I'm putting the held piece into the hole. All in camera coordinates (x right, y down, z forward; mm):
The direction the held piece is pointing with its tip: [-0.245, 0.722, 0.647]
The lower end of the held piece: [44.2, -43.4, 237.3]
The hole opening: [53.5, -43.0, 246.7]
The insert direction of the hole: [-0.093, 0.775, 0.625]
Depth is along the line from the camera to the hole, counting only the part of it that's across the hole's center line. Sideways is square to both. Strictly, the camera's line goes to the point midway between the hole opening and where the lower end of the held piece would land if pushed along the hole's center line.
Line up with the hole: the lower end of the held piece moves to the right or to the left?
Right
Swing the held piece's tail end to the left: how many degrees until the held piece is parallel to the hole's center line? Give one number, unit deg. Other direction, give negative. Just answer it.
9
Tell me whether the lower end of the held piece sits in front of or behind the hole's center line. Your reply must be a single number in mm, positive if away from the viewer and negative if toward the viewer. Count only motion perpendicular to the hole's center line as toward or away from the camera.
-9.5
